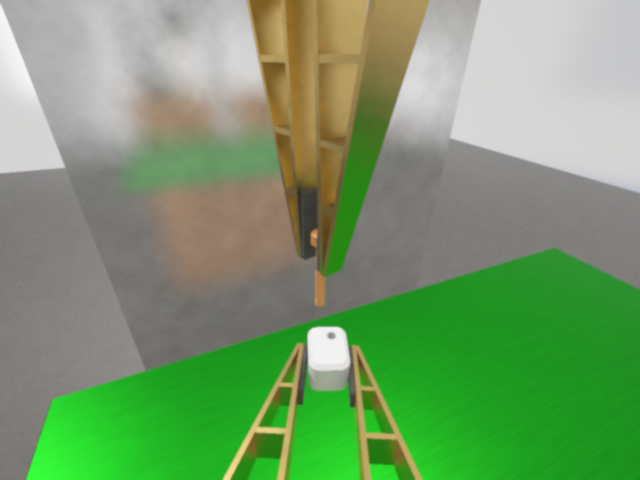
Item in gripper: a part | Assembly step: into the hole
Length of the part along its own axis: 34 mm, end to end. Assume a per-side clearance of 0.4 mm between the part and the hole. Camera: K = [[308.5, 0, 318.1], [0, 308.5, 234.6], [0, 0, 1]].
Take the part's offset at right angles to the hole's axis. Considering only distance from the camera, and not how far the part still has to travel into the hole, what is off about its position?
It is too close to the camera

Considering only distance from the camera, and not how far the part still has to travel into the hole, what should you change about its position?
Move it farther from the camera

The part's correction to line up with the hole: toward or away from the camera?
Away

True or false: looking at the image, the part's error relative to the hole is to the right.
False
